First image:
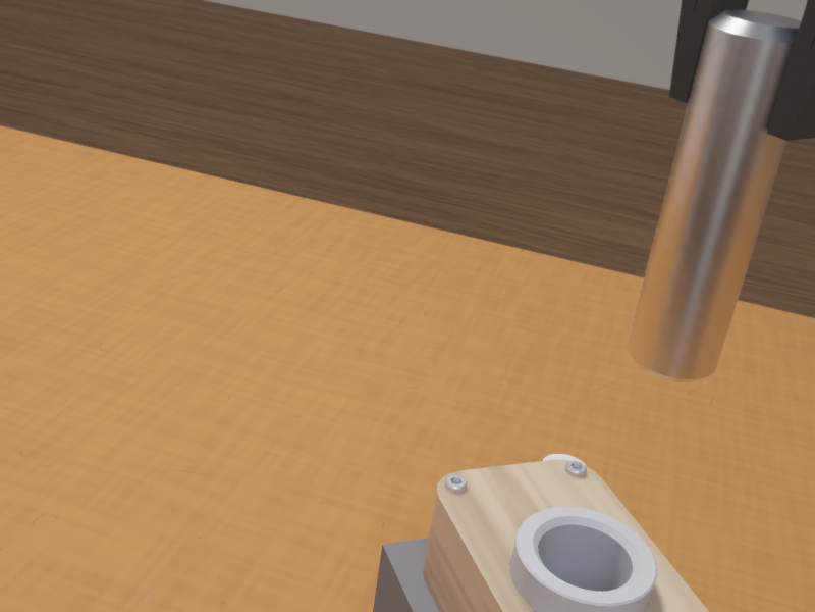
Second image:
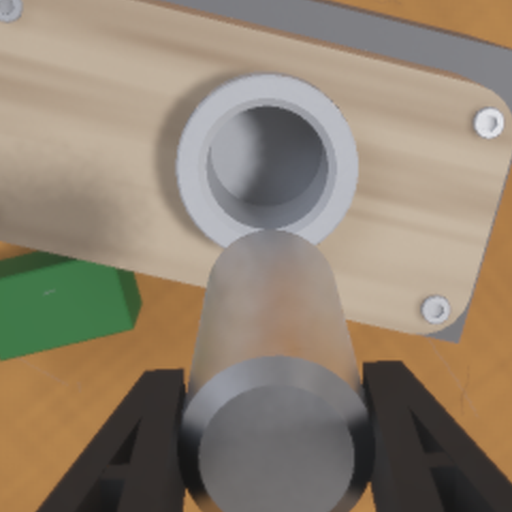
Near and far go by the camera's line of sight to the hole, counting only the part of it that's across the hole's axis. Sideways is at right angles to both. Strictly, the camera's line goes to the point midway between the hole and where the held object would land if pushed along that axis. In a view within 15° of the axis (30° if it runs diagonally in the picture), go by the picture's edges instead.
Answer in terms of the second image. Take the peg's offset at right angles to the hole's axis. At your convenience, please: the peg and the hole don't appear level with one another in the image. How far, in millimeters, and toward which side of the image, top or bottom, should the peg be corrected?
Toward the top, 10 mm
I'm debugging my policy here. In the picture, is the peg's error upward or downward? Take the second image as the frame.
Downward
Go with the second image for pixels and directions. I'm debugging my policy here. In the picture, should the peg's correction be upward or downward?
Upward
